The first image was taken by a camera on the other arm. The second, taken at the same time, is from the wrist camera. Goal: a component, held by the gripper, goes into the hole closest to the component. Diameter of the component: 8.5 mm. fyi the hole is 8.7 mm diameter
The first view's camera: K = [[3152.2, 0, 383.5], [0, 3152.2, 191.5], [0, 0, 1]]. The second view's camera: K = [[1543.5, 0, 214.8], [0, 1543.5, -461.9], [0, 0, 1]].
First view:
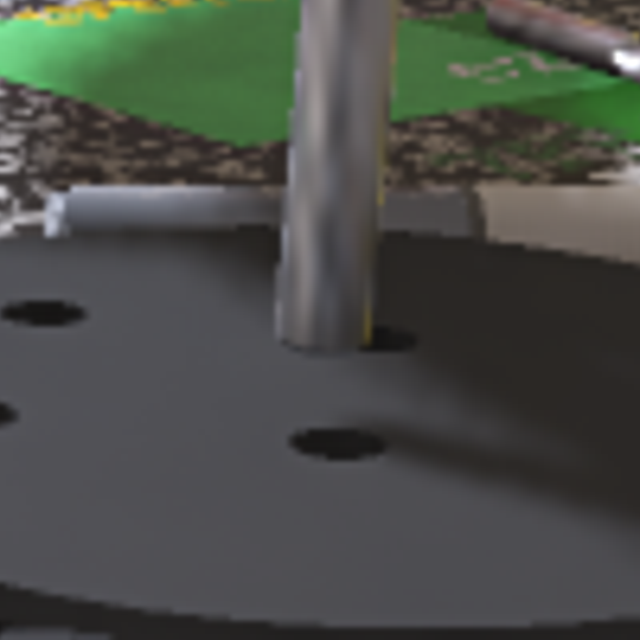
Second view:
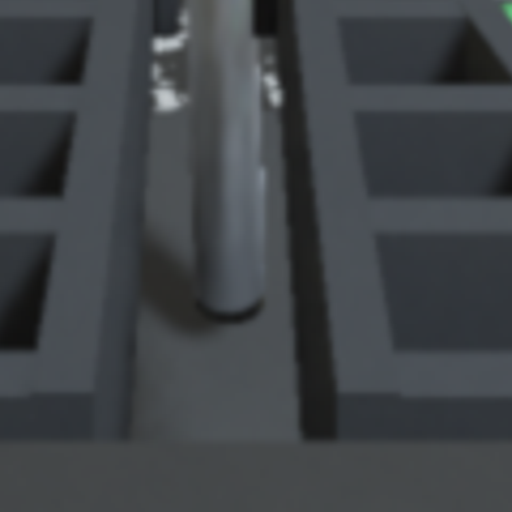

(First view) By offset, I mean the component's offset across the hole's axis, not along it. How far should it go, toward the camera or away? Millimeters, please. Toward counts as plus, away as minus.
+7.1 mm

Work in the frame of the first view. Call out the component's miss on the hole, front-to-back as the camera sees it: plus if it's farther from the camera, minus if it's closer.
+7.1 mm

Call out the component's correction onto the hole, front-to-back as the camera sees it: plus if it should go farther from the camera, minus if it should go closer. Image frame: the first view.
-7.1 mm

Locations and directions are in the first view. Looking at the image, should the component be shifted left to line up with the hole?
No

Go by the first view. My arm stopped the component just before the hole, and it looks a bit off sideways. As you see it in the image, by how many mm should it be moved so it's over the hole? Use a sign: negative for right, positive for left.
-1.8 mm

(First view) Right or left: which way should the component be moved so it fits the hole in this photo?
right

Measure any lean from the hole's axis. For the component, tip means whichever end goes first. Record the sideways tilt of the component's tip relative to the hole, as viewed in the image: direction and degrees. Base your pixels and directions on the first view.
Left, 2°
